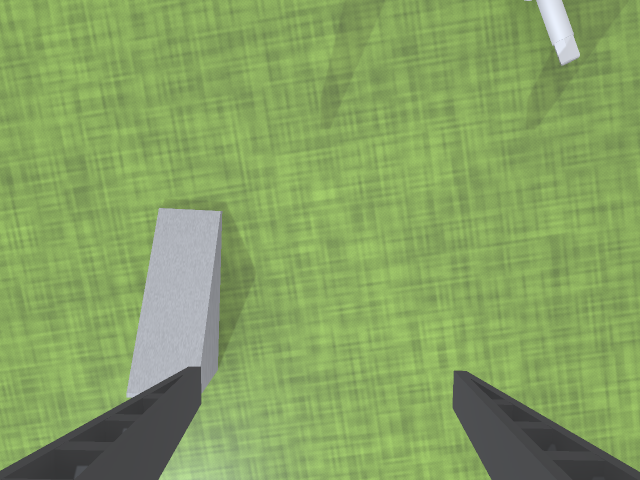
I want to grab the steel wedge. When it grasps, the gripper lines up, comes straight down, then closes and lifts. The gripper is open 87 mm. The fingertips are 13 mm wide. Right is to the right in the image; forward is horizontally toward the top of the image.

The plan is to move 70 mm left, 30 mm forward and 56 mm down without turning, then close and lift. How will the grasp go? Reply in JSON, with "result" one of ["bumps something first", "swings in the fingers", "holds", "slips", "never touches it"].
{"result": "holds"}

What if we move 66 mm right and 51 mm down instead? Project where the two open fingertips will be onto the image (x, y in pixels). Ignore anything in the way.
[374, 337] and [559, 339]

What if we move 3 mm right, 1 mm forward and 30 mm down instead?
[231, 350] and [437, 353]
